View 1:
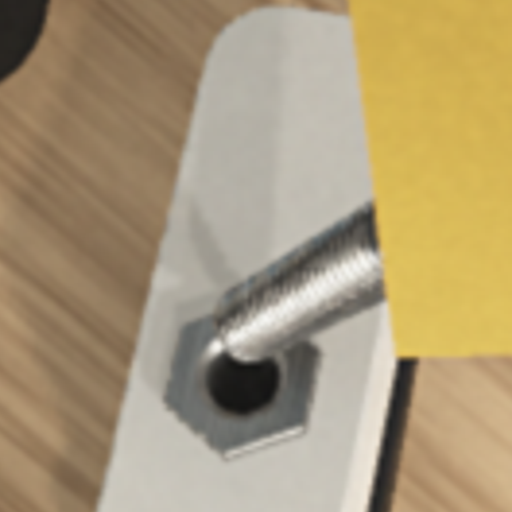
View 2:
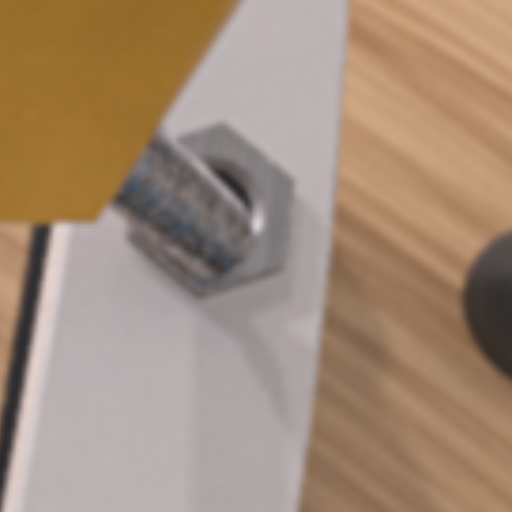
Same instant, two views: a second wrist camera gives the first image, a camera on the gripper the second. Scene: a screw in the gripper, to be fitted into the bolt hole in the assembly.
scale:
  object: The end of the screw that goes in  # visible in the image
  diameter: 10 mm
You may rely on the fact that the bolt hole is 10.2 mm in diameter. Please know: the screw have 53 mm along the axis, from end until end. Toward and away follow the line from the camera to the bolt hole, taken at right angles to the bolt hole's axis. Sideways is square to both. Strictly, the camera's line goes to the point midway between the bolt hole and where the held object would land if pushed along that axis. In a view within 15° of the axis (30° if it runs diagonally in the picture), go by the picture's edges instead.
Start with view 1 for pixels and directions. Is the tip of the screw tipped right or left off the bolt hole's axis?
Left
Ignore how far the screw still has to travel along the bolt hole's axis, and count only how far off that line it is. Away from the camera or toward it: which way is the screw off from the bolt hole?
away
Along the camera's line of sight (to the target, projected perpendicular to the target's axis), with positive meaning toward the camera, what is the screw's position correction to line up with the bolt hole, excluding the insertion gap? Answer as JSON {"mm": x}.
{"mm": 4.5}
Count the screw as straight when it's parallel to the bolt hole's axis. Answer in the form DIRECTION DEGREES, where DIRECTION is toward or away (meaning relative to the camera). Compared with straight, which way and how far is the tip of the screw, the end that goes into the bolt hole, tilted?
away 19
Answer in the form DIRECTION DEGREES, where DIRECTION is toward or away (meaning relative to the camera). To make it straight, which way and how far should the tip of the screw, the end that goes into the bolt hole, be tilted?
toward 19
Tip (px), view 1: [246, 325]
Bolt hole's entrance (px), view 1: [241, 375]
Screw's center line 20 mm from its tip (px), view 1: [320, 284]
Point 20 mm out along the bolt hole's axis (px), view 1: [214, 323]
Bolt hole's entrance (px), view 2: [214, 204]
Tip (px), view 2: [215, 238]
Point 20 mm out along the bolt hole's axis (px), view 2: [255, 141]
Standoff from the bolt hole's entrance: 4.1 mm
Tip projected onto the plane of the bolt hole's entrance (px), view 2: [208, 248]
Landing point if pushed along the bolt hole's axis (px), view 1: [251, 336]
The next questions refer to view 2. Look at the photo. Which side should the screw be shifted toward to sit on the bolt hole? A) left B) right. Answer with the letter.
B
